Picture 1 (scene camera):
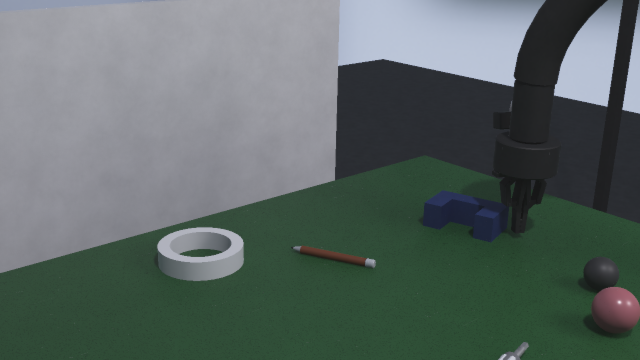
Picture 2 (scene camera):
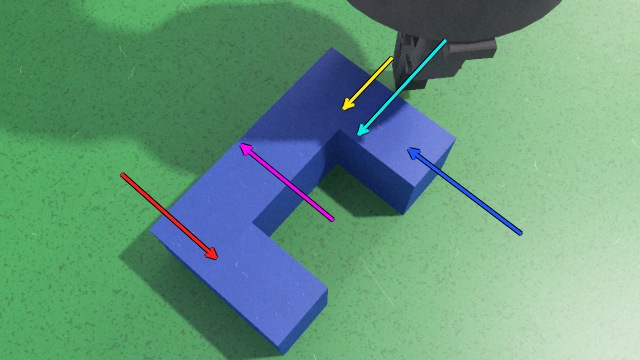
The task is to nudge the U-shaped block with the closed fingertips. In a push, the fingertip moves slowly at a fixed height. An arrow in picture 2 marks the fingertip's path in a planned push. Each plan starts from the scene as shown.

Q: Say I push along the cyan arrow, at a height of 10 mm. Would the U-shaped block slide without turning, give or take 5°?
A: Yes

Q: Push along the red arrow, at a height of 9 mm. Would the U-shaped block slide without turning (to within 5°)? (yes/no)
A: no

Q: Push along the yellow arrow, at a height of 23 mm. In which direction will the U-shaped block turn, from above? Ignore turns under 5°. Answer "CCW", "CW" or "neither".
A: neither
